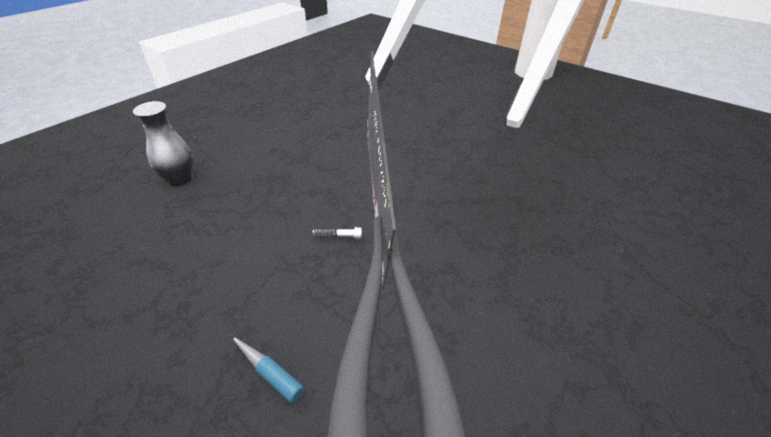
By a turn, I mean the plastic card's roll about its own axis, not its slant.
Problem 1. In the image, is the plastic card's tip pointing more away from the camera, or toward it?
Away
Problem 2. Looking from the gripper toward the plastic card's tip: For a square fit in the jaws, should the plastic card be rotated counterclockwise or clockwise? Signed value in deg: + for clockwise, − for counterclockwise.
-2
